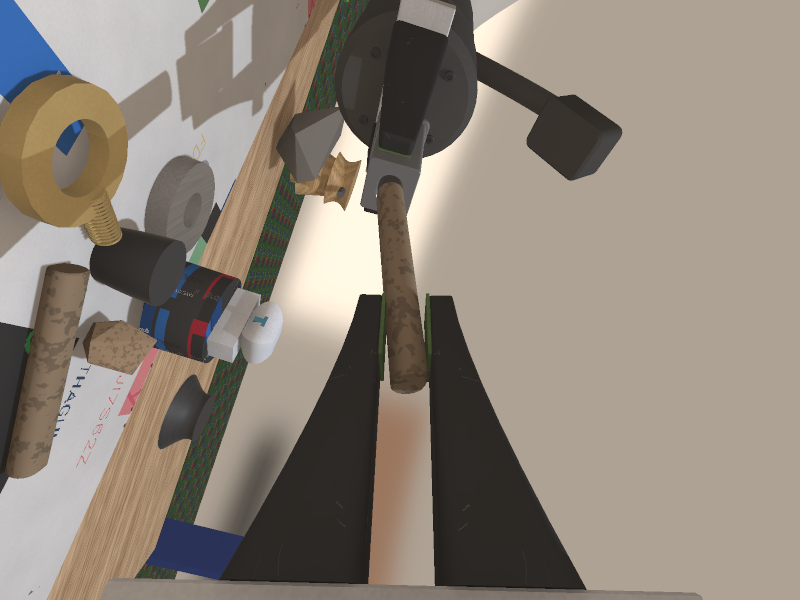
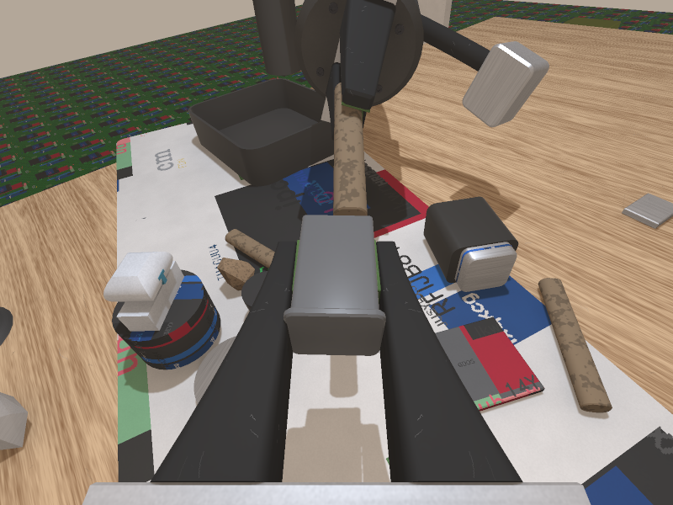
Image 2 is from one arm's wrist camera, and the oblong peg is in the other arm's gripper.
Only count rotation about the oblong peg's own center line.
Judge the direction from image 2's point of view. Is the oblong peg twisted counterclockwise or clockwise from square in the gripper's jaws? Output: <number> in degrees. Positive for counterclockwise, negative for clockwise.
12
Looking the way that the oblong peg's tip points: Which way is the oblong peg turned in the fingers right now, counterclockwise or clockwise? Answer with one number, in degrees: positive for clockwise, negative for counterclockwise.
12
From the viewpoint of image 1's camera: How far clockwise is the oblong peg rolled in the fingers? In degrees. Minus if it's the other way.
12
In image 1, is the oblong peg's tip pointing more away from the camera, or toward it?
away
